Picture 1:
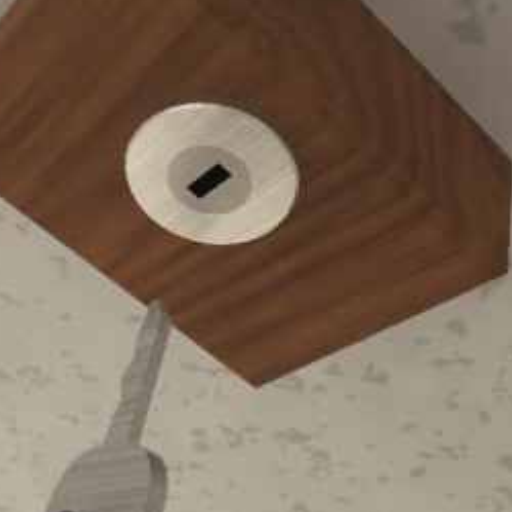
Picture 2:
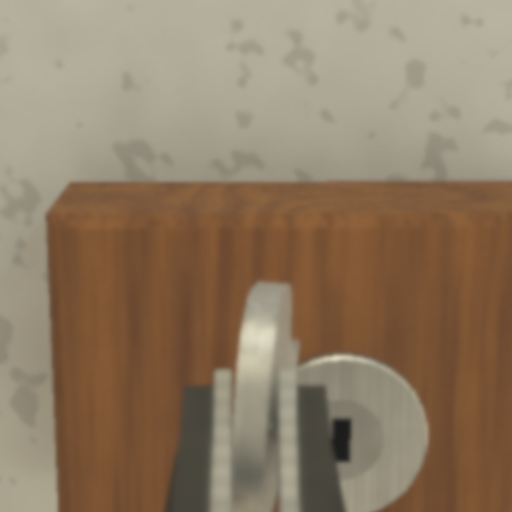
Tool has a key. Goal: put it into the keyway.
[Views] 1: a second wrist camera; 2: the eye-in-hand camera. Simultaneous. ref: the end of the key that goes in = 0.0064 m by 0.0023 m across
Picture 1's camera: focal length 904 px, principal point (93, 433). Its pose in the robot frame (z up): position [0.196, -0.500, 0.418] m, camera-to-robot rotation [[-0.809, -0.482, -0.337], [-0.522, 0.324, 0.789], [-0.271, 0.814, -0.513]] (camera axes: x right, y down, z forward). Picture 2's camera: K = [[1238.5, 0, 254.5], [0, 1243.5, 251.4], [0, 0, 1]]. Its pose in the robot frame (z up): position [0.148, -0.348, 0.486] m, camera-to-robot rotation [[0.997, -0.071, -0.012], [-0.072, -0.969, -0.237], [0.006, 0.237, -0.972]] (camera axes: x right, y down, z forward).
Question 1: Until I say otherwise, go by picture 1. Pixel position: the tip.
(159, 304)

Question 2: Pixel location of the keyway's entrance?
(209, 181)

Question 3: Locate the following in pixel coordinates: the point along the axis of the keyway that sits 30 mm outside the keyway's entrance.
(160, 341)

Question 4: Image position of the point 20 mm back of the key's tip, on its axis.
(126, 419)

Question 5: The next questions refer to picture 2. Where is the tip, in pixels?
(290, 346)

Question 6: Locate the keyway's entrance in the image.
(341, 440)

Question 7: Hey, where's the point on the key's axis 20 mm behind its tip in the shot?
(277, 372)

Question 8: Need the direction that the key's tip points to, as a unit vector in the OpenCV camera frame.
[0.11, -0.08, 0.99]

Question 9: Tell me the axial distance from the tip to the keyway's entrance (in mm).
8.8 mm

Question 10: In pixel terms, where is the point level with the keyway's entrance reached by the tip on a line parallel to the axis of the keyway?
(288, 327)

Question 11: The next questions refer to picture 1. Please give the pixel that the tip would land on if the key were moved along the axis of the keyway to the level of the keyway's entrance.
(171, 264)

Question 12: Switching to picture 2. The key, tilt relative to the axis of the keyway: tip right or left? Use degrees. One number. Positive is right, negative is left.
5.0

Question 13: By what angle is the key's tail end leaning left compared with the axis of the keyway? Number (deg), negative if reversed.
5.0

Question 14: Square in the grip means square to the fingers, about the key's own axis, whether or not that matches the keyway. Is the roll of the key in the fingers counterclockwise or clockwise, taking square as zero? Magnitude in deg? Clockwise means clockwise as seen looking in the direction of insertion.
clockwise, 3.8°

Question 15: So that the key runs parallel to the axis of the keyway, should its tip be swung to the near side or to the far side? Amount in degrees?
near side, 9.9°

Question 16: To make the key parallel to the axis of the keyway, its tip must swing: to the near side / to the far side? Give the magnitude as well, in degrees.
near side, 9.9°

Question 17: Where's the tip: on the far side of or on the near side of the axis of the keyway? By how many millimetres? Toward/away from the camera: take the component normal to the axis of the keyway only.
near side, 18.1 mm

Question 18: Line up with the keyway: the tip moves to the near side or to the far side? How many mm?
far side, 18.1 mm

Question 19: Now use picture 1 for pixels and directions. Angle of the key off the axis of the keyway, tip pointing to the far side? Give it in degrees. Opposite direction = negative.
-11.0

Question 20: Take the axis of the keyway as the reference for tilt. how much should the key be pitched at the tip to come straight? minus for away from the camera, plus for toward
-11.0°

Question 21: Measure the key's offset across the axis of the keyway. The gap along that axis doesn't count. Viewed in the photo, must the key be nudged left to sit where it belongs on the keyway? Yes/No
No

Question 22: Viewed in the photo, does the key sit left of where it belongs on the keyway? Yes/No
Yes
